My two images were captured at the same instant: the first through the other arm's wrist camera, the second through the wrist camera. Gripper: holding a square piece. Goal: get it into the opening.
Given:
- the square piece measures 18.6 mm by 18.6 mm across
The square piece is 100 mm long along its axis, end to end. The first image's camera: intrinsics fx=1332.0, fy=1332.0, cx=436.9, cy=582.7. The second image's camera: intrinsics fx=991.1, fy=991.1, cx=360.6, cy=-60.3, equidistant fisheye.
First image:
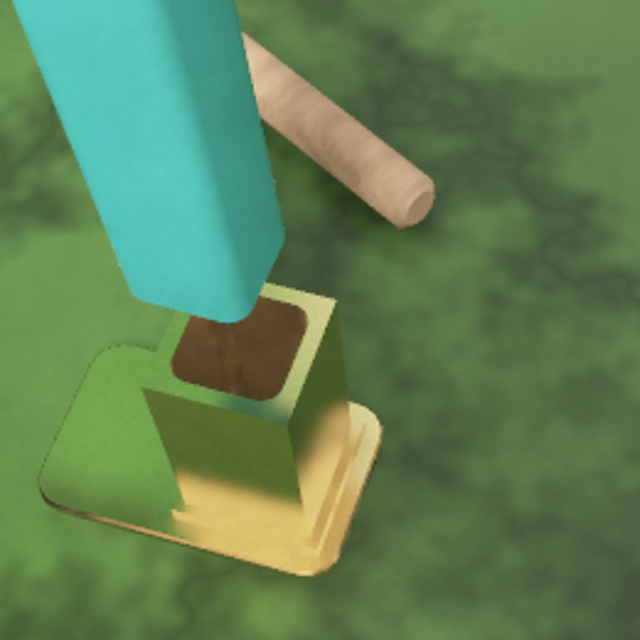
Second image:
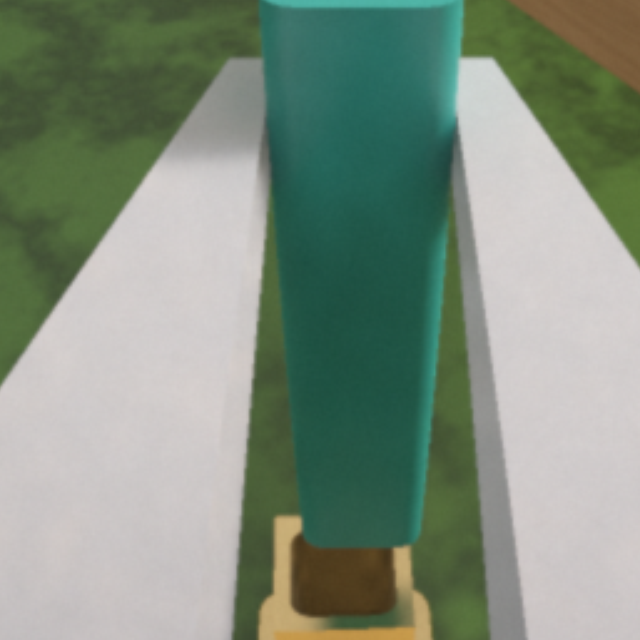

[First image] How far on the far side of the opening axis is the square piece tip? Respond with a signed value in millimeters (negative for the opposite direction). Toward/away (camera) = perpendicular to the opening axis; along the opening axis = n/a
-3.3

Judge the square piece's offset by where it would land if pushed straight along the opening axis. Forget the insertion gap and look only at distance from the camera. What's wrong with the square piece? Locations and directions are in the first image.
Too close to the camera.

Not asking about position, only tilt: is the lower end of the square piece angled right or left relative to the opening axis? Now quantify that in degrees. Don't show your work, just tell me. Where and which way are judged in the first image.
Right, 2°
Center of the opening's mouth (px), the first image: (240, 342)
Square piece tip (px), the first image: (207, 258)
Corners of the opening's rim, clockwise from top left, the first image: (205, 282), (314, 309), (276, 405), (163, 376)
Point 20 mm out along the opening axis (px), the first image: (221, 265)
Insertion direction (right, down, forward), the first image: [0.00, 0.40, 0.92]
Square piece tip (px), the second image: (361, 498)
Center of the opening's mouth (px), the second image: (342, 571)
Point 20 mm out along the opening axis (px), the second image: (339, 519)
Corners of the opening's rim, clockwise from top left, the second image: (290, 529), (392, 526), (398, 614), (289, 617)
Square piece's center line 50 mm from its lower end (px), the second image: (361, 304)
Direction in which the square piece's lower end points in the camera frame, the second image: [0.00, 0.88, 0.48]
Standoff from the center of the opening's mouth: 26.4 mm
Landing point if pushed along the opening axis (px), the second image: (363, 569)
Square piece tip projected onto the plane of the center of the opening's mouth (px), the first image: (233, 362)
